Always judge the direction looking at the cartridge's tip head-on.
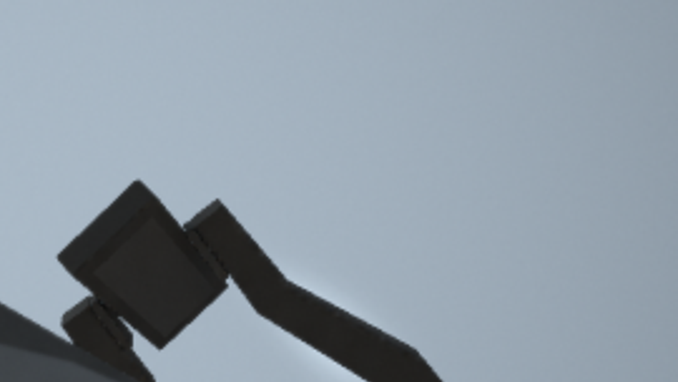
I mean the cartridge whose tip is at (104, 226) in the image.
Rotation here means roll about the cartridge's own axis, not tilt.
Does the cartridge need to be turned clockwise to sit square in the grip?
Yes
